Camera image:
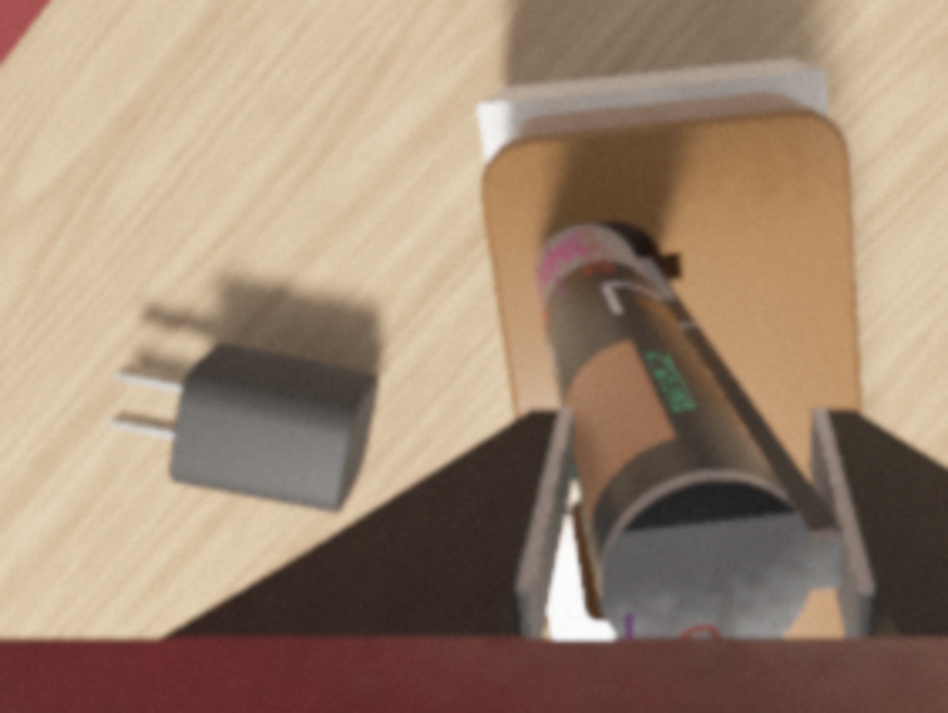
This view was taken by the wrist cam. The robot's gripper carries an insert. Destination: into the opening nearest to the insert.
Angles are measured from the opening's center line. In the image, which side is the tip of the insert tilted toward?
Left
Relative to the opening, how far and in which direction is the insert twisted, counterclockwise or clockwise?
It's twisted 5° clockwise.
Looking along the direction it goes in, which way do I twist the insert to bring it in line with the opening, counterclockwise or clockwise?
Twist it 5° counterclockwise.
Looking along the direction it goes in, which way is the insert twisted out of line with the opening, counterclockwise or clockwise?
It's twisted 5° clockwise out of line.
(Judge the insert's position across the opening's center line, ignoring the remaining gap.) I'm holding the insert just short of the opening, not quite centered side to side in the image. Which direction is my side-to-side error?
Leftward.
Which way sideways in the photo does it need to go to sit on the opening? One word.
right
